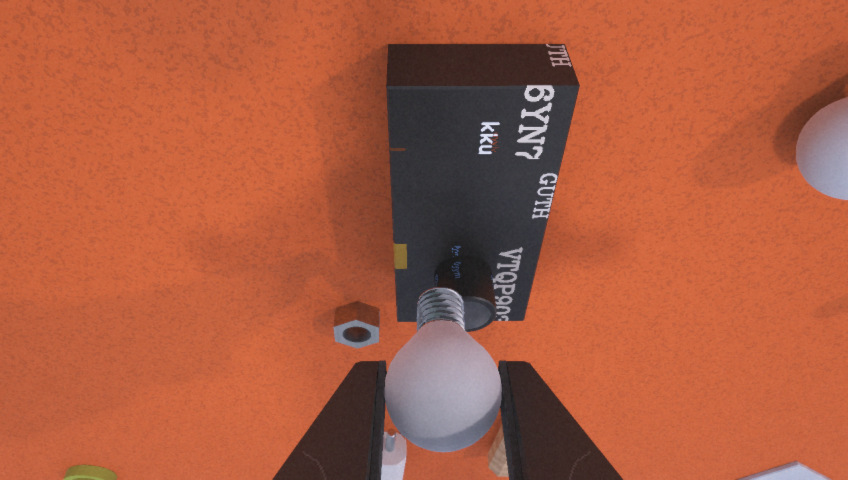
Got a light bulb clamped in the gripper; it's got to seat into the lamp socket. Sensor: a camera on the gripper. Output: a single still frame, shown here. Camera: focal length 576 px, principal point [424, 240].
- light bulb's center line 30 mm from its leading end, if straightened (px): [445, 412]
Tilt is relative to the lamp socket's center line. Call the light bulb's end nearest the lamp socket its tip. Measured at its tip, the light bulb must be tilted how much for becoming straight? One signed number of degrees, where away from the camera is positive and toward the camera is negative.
-9°
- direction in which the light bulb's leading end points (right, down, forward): [0.00, -0.62, 0.78]
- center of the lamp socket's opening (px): [466, 315]
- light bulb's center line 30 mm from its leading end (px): [443, 400]
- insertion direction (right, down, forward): [-0.02, -0.74, 0.68]
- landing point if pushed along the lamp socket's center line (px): [439, 293]
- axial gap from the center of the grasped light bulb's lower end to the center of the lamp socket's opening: 2.9 mm
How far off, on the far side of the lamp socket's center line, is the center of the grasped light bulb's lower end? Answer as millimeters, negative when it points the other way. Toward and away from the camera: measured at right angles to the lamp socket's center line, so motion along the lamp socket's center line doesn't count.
-10.8
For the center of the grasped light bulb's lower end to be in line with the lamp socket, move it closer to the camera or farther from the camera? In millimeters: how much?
farther, 10.8 mm
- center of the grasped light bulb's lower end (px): [440, 302]
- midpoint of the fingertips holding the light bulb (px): [442, 368]
